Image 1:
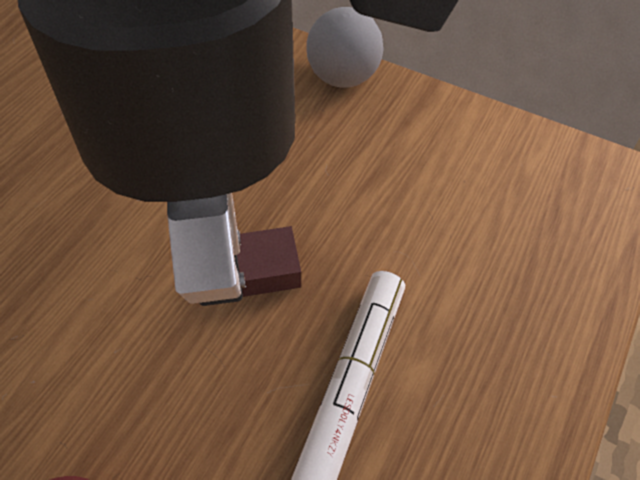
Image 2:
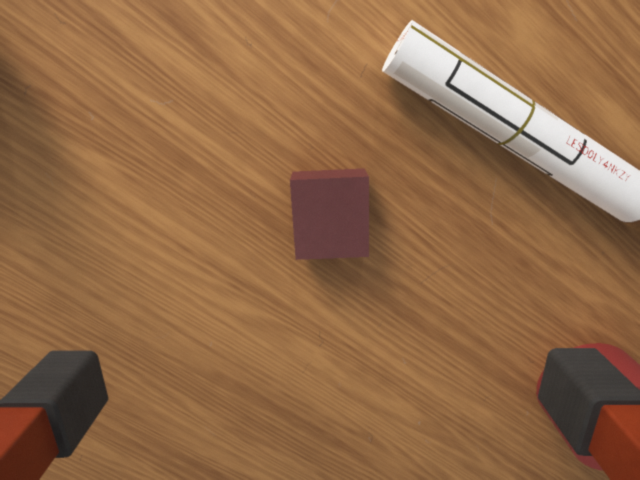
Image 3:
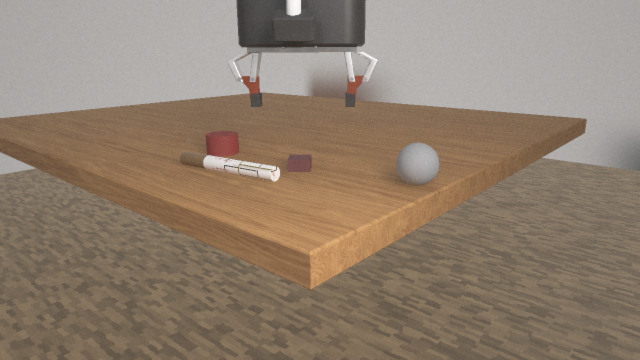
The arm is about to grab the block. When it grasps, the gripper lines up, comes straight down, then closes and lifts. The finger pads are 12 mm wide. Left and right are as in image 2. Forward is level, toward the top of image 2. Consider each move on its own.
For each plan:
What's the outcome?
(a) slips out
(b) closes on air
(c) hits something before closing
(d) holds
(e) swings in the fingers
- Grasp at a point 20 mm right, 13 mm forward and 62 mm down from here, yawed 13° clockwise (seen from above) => d
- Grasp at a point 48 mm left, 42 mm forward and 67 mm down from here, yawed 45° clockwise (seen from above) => c
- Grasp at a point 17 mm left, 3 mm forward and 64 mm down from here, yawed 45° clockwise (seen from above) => a
